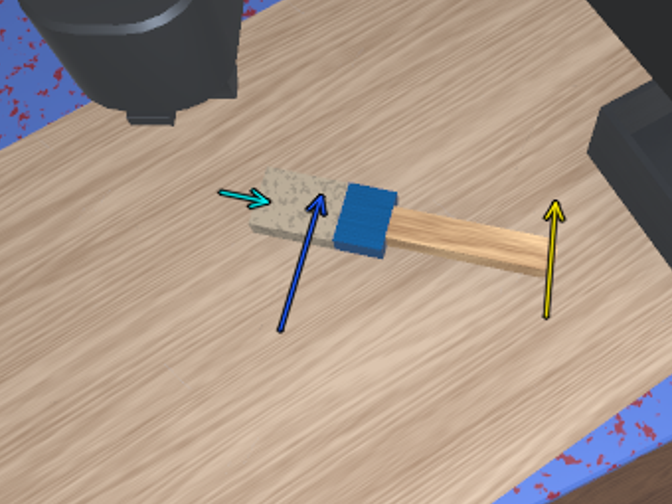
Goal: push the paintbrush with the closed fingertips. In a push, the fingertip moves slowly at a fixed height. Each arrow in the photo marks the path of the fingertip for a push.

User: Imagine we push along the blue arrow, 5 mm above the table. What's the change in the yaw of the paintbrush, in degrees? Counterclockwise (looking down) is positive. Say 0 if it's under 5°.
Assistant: -21
